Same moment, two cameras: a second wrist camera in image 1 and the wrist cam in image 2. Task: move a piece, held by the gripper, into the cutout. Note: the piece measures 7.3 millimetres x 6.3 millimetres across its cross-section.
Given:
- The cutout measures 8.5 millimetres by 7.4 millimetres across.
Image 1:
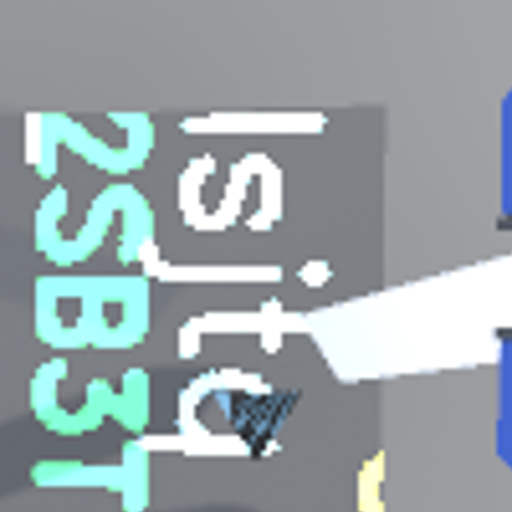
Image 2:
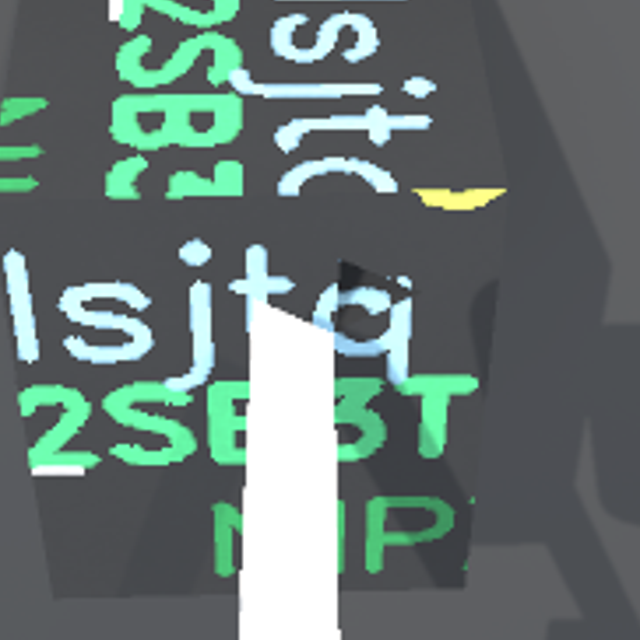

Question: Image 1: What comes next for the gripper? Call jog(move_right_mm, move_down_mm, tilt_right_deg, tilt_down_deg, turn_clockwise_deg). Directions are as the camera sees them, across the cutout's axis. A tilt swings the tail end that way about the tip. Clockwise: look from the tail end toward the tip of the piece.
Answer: jog(-5.6, 7.6, -4, 2, 0)
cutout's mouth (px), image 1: (256, 415)
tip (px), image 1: (340, 338)
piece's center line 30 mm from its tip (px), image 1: (464, 311)
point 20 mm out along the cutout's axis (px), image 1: (297, 419)
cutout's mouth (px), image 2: (366, 294)
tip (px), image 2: (280, 334)
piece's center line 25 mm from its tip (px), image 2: (275, 569)
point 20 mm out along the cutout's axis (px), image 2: (383, 467)
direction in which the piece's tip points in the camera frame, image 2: [0.02, -0.62, 0.78]
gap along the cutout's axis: 10.4 mm
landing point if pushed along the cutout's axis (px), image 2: (277, 249)
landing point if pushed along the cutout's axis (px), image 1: (316, 340)

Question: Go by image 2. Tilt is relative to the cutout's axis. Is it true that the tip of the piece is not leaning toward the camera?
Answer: Yes

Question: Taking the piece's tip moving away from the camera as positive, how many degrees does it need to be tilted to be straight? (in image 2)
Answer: -4.2°

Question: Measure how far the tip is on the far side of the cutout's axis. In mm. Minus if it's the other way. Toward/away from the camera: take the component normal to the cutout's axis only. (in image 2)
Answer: -5.9

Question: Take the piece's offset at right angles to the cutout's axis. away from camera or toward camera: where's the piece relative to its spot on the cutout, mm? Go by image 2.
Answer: toward camera, 5.9 mm
